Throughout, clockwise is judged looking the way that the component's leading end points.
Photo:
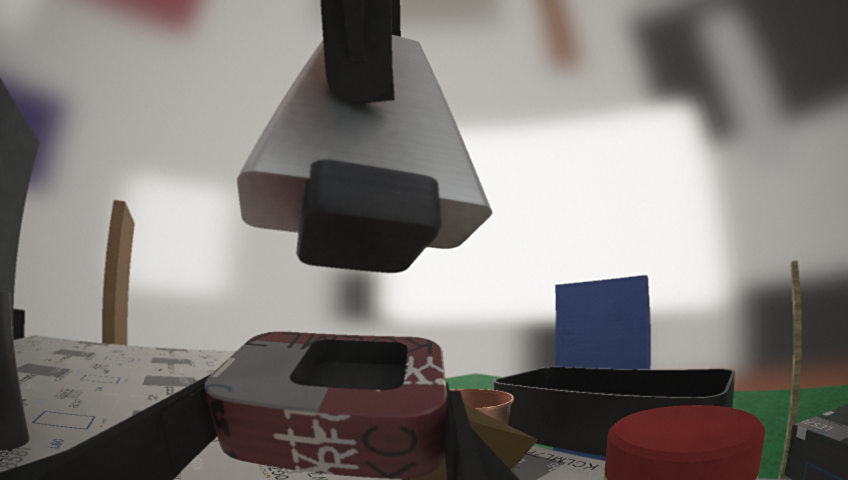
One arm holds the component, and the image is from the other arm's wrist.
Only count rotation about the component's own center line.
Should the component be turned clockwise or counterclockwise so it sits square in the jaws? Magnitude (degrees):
22 degrees clockwise
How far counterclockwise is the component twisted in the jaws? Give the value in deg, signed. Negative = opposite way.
22
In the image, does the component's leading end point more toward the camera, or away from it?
Toward
